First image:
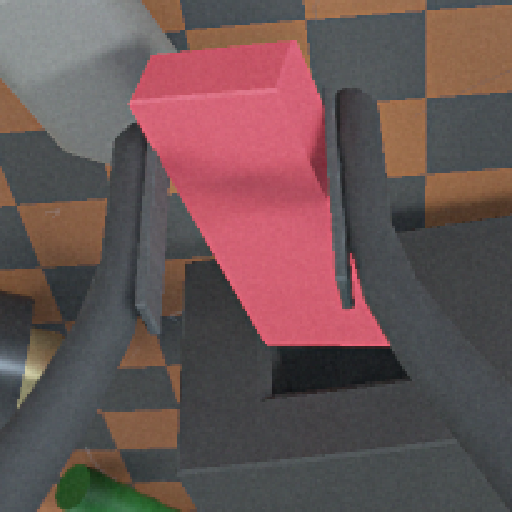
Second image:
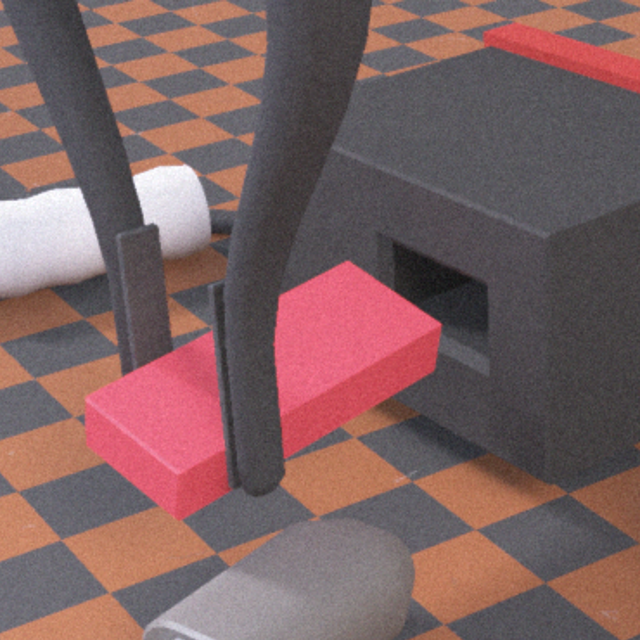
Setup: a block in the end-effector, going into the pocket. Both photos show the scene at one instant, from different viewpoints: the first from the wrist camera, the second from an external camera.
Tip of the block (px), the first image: [333, 322]
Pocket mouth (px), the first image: [341, 347]
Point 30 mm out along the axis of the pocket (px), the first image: [298, 195]
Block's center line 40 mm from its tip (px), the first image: [218, 87]
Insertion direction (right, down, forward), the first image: [0.22, 0.66, 0.71]
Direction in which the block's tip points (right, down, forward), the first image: [0.34, 0.68, 0.65]
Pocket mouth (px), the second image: [431, 302]
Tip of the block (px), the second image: [392, 314]
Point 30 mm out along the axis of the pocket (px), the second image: [237, 378]
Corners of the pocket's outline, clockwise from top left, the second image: [383, 245], [479, 289], [481, 362], [387, 314]
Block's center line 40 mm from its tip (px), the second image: [146, 450]
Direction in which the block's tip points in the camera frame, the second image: [0.69, -0.43, 0.58]
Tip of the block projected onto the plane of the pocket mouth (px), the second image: [431, 299]
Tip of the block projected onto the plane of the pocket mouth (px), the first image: [341, 350]

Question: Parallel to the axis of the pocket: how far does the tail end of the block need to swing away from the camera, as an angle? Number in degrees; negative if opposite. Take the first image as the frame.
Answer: -4

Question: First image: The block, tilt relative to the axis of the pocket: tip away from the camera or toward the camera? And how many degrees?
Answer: Toward, 4°

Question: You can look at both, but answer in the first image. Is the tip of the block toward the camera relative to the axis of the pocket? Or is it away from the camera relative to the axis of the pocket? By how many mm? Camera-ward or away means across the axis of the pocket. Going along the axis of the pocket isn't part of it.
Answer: Toward, 0.5 mm

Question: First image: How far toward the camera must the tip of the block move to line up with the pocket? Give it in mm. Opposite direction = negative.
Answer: -0.5

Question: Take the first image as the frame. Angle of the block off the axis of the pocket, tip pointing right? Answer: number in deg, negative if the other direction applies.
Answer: +7

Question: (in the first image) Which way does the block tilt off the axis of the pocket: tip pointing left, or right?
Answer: Right

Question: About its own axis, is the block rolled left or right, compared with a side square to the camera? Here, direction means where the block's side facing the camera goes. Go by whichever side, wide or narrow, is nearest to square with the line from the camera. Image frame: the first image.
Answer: Left

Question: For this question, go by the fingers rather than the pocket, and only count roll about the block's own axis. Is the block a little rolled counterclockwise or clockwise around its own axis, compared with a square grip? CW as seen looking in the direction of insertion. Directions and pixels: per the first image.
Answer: Clockwise

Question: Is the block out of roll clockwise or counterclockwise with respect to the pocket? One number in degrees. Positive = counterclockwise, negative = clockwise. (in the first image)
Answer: -15

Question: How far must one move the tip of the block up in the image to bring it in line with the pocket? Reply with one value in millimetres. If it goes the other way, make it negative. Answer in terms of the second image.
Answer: -0.4

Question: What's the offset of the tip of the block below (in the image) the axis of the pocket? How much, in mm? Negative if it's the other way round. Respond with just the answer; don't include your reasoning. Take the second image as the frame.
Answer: -0.4
